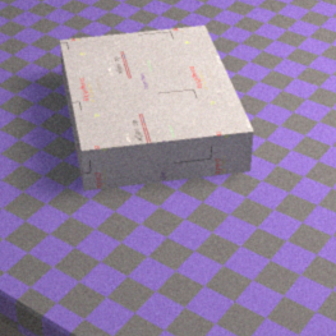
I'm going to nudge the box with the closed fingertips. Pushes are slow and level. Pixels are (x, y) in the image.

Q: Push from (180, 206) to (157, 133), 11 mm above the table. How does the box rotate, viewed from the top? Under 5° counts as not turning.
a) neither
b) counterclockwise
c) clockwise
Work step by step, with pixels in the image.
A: In the image, it goes mostly up.
The center of mass is at (149, 101). Projected to the push's height, it's at (149, 109).
The push's line passes through the center of mass.
Pushing up, through the center of mass, slides it with almost no turn.
Answer: a
